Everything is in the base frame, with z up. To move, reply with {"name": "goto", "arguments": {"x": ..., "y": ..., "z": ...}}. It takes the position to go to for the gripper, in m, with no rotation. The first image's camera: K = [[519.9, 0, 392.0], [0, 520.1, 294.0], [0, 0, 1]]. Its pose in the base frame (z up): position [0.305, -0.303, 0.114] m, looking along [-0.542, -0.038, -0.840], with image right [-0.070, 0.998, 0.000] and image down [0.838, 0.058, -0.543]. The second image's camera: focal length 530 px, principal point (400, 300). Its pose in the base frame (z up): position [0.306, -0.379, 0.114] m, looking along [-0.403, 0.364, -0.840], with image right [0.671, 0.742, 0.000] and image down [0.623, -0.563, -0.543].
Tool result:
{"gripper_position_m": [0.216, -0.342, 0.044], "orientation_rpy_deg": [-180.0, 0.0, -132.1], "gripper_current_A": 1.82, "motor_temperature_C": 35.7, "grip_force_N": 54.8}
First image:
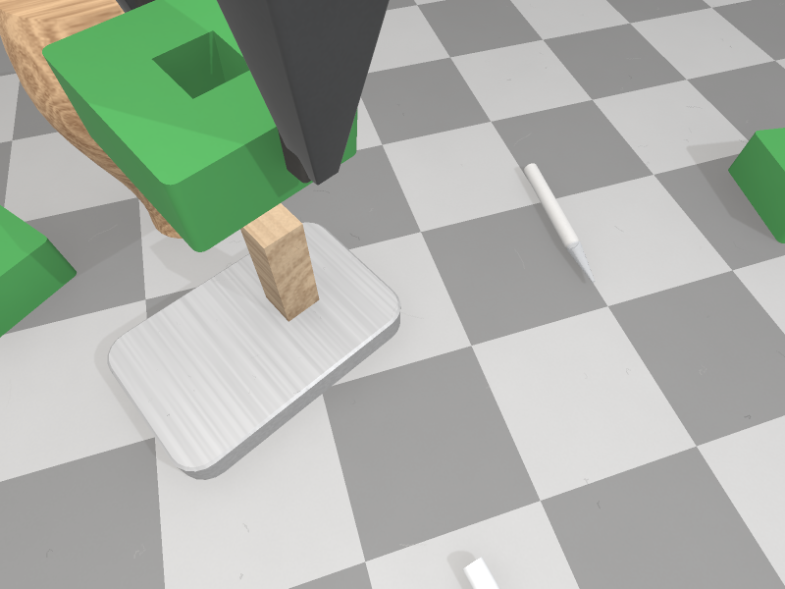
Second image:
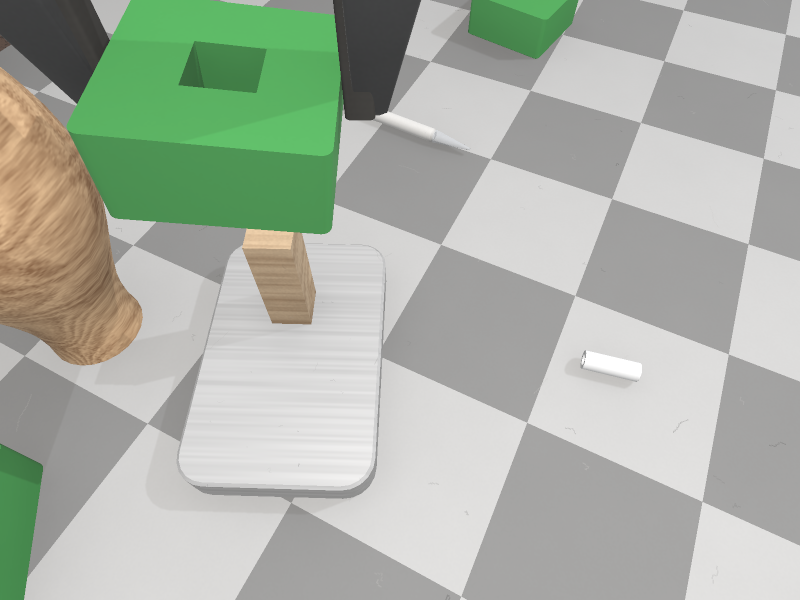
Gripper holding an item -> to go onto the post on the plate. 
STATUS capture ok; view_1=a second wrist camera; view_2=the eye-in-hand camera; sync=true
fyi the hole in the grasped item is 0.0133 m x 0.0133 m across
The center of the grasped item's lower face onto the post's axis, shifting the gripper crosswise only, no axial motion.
{"name": "goto", "arguments": {"x": 0.212, "y": -0.339, "z": 0.044}}
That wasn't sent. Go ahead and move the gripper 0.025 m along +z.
{"name": "goto", "arguments": {"x": 0.216, "y": -0.342, "z": 0.069}}
